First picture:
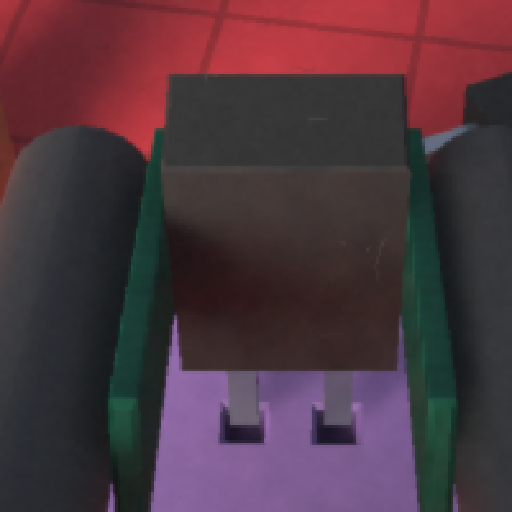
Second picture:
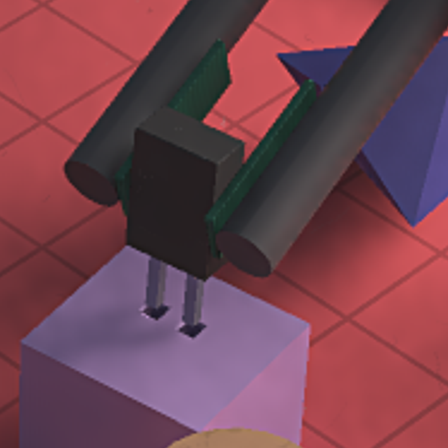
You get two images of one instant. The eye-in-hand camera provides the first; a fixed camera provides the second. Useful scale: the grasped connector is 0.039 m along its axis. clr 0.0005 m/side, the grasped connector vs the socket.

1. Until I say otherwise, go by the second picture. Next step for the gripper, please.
Tilt the grasped connector's top 3 degrees toward the camera, pivoting on its tip. Then push it straight in.
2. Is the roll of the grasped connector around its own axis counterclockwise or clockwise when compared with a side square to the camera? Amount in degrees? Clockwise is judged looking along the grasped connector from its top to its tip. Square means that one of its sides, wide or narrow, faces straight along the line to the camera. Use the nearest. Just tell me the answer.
clockwise, 30 degrees
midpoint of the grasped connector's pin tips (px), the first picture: [290, 412]
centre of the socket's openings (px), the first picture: [291, 423]
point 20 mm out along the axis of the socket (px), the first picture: [289, 278]
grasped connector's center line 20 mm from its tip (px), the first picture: [288, 278]
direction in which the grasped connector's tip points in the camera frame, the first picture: [0.00, 0.70, 0.72]
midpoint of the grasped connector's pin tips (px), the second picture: [172, 312]
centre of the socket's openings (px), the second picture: [172, 318]
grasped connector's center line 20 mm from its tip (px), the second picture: [181, 223]
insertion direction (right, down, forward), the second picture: [-0.02, 0.71, 0.71]
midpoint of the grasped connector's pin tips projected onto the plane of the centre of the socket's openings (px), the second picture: [172, 318]
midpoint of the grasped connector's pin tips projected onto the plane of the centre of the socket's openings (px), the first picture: [291, 422]
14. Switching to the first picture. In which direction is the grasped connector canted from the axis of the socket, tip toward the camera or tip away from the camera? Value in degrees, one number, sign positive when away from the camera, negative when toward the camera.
+4
